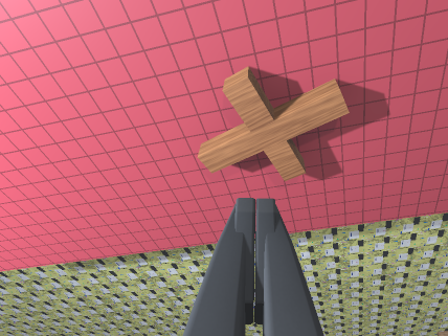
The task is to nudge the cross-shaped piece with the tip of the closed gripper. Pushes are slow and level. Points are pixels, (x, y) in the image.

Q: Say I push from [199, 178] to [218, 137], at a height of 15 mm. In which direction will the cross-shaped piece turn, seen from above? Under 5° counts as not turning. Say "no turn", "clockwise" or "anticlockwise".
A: clockwise
